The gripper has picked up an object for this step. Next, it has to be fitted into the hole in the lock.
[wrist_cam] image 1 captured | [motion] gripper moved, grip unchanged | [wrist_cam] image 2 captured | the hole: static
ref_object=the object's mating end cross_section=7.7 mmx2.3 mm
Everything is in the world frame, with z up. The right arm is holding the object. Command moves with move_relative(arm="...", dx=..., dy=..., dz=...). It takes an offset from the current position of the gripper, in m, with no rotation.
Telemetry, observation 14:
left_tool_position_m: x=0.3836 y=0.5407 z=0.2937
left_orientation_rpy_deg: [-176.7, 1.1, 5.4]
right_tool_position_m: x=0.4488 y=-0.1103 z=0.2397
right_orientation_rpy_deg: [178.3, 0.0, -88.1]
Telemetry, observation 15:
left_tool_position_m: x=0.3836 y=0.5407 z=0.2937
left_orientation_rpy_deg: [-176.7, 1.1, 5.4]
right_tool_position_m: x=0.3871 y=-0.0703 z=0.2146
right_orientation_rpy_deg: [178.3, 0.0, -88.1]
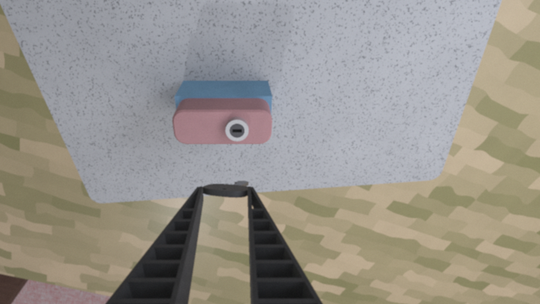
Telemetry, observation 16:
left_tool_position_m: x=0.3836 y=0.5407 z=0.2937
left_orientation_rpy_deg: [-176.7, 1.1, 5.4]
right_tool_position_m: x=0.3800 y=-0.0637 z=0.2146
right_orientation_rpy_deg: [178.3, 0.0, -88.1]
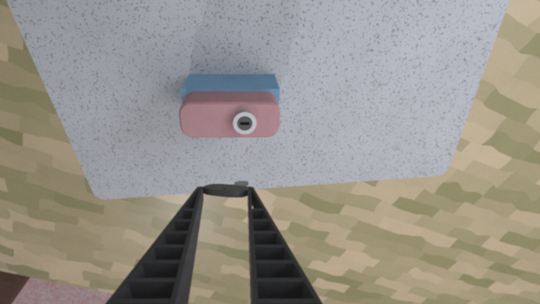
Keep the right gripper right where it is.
move_relative(arm="right", dx=0.0000, dy=0.0000, dz=0.0000)
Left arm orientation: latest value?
[-176.7, 1.1, 5.4]
